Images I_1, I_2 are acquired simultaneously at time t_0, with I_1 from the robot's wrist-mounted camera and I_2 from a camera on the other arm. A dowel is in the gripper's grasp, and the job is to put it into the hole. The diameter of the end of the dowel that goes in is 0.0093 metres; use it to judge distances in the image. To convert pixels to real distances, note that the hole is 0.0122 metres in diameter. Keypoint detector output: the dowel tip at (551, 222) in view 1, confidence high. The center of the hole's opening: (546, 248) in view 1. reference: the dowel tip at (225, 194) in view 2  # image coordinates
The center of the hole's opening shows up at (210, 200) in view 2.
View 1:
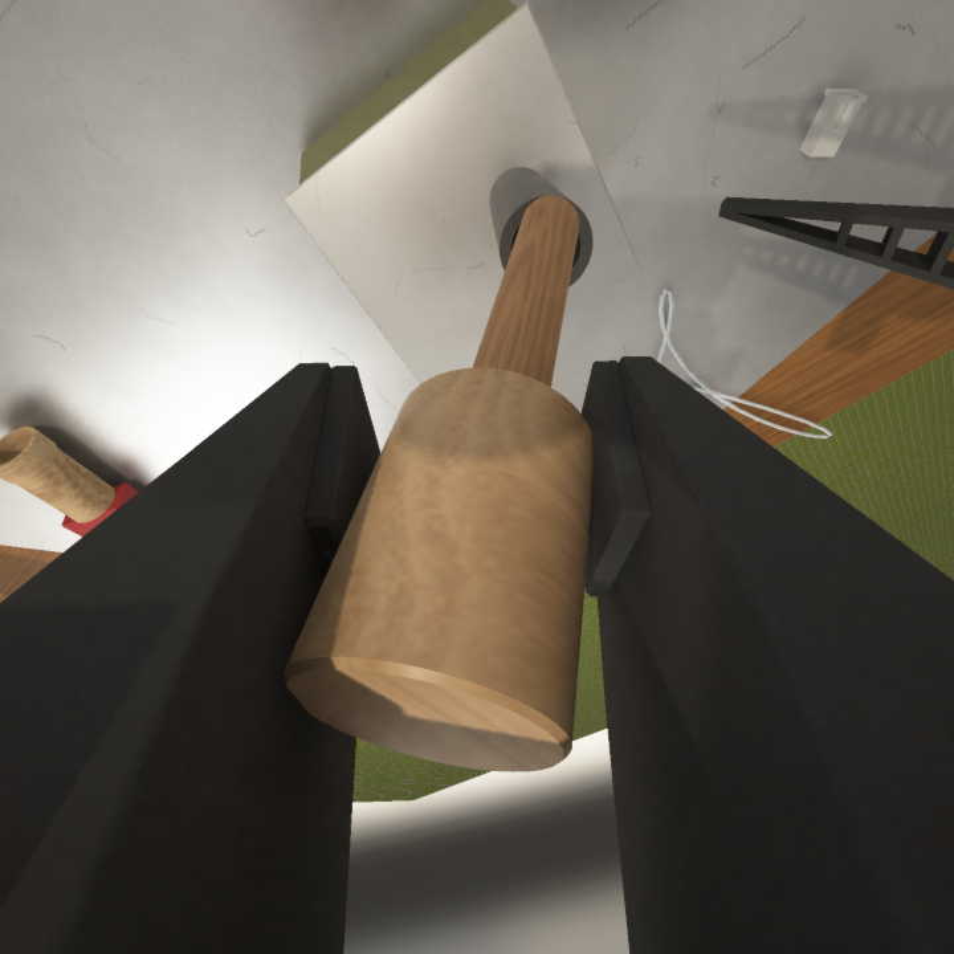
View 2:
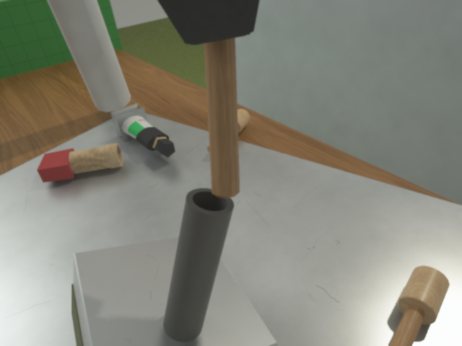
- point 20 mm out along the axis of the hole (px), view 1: (562, 276)
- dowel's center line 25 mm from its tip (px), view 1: (530, 303)
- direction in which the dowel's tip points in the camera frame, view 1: [0.20, -0.74, 0.64]
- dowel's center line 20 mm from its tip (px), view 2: (223, 134)
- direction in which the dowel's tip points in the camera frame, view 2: [0.03, 0.97, 0.24]
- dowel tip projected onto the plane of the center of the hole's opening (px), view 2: (223, 203)
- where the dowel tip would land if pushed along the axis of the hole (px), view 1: (548, 219)
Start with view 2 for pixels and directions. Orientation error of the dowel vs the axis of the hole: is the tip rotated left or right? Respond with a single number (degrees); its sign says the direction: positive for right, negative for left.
15
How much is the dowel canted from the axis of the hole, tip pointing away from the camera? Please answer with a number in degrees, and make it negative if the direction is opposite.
-12
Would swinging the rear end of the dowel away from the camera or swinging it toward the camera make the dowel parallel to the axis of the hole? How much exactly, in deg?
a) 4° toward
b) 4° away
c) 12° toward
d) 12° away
c
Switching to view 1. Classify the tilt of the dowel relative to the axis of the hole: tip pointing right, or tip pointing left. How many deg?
12° right
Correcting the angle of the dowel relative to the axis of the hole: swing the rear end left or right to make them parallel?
right
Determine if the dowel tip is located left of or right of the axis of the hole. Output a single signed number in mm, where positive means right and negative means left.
0.0
